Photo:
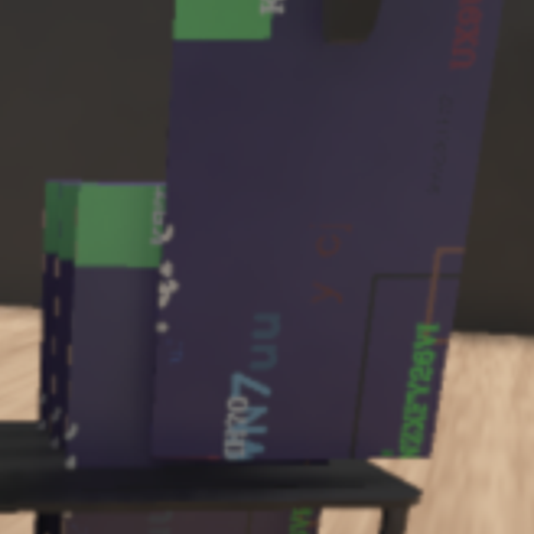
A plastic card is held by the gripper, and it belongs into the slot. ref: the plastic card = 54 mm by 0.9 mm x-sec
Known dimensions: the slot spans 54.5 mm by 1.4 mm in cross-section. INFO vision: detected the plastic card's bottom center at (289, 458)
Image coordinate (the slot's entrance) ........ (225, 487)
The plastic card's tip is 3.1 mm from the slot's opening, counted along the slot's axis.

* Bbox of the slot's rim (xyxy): [85, 485, 362, 489]
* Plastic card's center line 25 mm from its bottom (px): (303, 325)
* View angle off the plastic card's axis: 76°
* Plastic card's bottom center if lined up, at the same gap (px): (226, 471)
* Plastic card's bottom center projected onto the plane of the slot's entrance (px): (287, 474)
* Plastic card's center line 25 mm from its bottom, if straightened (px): (306, 325)
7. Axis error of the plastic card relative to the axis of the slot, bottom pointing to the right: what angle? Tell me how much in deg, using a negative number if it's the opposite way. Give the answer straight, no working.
+1
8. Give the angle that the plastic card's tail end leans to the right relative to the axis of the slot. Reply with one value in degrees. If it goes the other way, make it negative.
-1
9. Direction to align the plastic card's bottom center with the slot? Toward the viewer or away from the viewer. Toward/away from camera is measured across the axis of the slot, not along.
Toward
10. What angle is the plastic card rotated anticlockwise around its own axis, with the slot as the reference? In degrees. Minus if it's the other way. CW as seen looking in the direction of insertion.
-8
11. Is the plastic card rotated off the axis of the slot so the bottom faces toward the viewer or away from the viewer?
Away
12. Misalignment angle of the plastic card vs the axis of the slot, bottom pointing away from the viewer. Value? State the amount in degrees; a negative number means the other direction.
+2
